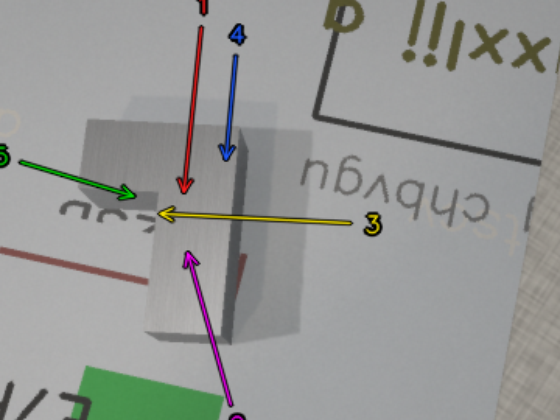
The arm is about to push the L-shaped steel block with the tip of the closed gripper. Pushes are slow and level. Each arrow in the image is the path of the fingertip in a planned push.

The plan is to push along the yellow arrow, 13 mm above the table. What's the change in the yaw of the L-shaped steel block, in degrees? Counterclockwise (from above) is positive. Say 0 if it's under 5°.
0

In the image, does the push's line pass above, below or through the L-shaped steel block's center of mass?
Through it

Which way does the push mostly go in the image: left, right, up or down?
left
